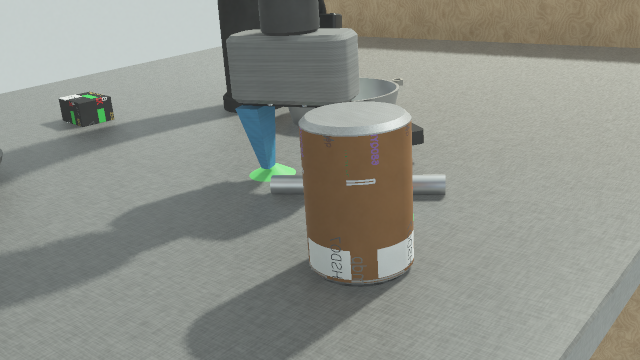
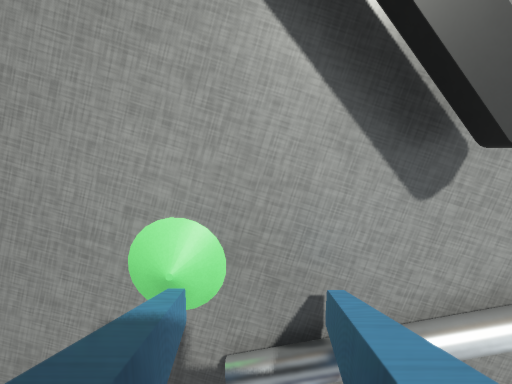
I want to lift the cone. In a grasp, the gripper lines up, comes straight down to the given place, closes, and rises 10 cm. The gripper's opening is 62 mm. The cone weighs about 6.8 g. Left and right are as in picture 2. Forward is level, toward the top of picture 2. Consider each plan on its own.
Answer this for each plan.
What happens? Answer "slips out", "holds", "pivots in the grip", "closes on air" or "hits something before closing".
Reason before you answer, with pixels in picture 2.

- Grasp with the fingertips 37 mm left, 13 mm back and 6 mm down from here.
Open fingertips: (111, 323) and (242, 324)
Their height above the table: 6 mm
Way in: clear.
Between the pads: nothing. They close 3 mm short of it.
Answer: closes on air

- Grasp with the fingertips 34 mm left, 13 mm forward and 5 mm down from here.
Open fingertips: (113, 272) and (250, 274)
Their height above the table: 7 mm
Way in: clear.
The fingers overlap it by 5 mm from their tips.
They meet a corner or a slope.
That's too steep for friction to hold.
Answer: slips out
